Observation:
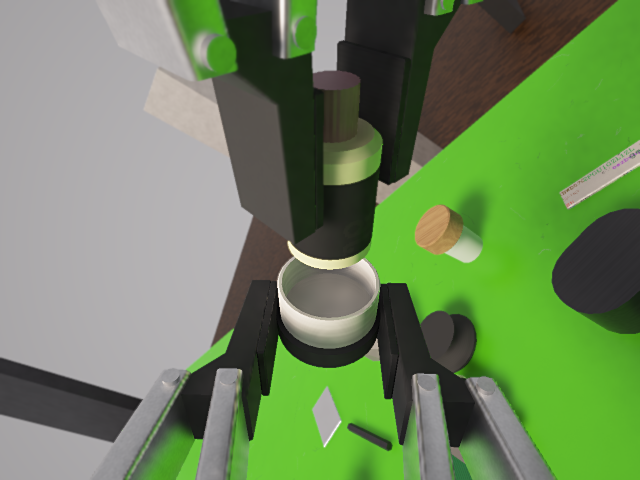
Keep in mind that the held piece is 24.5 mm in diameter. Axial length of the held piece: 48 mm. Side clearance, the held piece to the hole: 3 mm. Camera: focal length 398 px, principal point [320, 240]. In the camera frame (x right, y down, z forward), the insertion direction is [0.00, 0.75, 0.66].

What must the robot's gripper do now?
It's lined up and straight, so guide it straight in.
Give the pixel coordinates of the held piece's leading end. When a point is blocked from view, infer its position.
[329, 244]
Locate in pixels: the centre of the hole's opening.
[328, 279]
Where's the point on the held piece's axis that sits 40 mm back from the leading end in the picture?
[331, 116]
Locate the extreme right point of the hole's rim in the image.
[376, 280]
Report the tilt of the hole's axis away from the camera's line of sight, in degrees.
43°
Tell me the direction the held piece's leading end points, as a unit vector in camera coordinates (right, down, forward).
[0.00, 0.75, 0.66]
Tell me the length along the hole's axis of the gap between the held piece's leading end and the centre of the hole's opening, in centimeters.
1.52 cm
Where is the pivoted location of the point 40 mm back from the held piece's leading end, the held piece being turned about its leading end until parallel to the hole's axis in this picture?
[331, 116]
